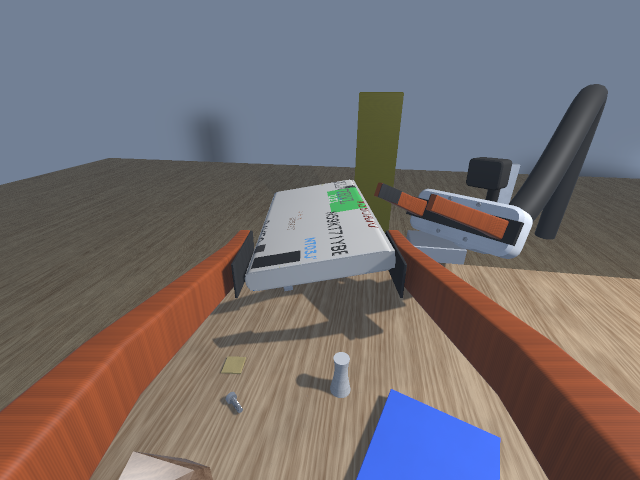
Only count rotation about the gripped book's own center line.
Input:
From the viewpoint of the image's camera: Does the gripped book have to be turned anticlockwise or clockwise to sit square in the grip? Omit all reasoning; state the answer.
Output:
Clockwise

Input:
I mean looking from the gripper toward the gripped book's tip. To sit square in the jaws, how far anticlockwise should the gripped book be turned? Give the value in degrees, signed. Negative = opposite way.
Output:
-9.4
